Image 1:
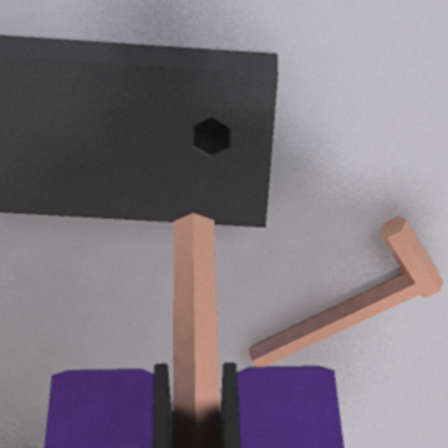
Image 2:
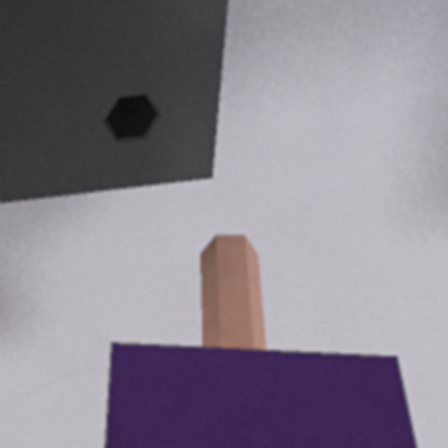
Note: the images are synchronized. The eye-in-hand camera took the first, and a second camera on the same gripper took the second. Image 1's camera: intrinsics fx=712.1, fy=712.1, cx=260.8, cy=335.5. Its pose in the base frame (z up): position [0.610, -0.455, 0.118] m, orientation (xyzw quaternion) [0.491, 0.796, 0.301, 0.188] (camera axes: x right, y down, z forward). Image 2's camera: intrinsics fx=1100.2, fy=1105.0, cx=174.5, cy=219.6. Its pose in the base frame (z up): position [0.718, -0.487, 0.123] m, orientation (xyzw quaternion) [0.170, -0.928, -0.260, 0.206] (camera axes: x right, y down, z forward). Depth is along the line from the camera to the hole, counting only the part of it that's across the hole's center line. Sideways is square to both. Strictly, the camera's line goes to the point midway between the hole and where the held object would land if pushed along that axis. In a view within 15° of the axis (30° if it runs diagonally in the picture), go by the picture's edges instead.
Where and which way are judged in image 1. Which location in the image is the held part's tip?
(194, 226)
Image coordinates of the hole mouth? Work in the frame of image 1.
(211, 138)
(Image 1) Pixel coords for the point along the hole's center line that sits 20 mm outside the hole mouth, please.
(203, 201)
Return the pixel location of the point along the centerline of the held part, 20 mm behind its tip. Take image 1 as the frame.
(196, 359)
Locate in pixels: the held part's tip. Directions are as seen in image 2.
(228, 251)
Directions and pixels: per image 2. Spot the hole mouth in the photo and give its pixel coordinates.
(132, 118)
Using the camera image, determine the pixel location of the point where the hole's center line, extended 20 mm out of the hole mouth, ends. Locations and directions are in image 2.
(181, 207)
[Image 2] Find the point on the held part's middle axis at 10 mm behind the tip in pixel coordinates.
(232, 321)
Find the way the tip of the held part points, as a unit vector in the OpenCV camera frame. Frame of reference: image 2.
[0.00, -0.63, 0.78]
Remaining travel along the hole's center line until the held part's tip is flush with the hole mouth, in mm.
29.6 mm
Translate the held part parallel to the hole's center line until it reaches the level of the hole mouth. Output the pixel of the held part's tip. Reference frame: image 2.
(149, 113)
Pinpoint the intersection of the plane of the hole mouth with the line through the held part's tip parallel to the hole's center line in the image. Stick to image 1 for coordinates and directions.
(208, 126)
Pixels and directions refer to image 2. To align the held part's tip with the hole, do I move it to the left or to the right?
Left
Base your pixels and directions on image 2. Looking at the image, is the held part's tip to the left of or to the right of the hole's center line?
Right
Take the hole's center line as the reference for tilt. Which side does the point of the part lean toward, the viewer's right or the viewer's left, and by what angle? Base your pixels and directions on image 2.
The viewer's right, 17.1°
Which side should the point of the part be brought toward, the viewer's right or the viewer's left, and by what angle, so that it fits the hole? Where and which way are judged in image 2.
The viewer's left, 17.1°
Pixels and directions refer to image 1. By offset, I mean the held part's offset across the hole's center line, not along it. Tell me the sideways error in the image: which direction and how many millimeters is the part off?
Left, 0.8 mm
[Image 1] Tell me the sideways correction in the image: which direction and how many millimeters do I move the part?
Right, 0.8 mm
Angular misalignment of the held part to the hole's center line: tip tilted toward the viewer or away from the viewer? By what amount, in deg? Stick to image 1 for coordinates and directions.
16.3° toward
